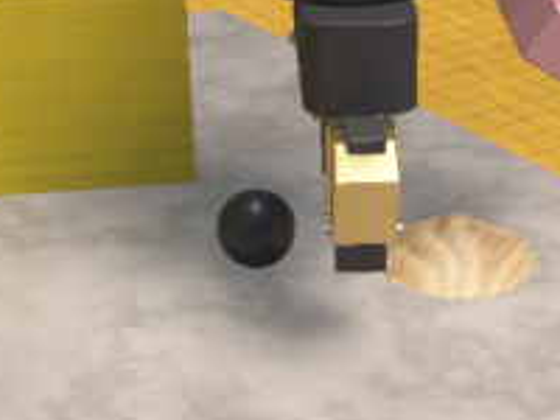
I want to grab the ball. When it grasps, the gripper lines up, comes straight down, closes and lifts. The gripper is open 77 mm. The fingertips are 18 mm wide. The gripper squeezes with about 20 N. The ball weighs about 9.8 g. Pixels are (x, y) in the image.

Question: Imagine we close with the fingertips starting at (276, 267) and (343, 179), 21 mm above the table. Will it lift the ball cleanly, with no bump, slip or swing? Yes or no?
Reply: No
